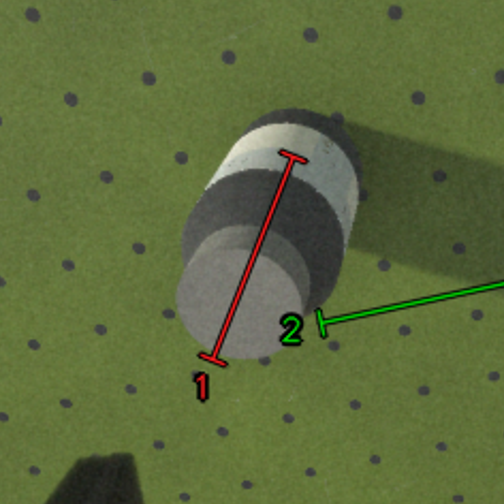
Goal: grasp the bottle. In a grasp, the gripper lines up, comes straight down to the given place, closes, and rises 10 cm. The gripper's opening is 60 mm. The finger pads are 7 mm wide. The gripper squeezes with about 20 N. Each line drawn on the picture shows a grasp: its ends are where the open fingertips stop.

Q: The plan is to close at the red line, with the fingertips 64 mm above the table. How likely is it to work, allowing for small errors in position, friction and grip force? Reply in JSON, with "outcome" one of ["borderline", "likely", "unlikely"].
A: {"outcome": "likely"}
